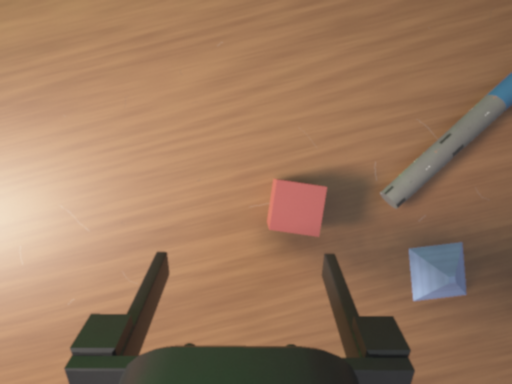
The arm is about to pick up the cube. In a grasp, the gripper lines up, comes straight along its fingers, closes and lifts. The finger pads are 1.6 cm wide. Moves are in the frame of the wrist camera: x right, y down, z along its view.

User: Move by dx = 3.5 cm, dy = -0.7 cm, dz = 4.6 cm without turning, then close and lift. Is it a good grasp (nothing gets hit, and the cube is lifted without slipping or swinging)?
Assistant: No

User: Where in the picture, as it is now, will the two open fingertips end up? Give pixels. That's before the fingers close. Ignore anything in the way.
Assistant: (235, 238) and (357, 239)

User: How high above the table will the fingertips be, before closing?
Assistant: 0.6 cm

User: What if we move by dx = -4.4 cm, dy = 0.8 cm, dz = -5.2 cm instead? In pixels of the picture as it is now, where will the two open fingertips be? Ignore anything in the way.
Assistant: (28, 307) and (242, 309)

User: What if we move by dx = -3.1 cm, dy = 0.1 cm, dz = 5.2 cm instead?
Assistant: (145, 247) and (266, 248)

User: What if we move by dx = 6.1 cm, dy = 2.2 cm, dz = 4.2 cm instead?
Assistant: (270, 280) and (395, 281)

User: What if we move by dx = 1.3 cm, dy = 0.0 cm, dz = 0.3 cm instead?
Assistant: (191, 260) and (342, 261)
